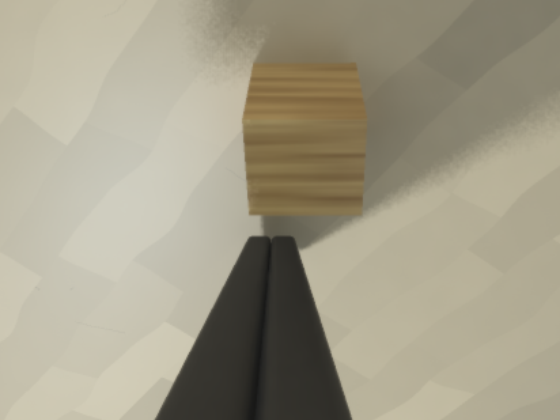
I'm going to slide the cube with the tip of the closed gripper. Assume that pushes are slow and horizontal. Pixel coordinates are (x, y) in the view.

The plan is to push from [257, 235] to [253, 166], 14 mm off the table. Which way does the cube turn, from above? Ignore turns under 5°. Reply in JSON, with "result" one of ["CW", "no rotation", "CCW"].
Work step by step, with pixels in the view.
In the view, it goes mostly up.
The center of mass is at [304, 135].
The push's line passes left of the center of mass.
Pushing up, left of the center of mass, turns it clockwise.
Answer: {"result": "CW"}
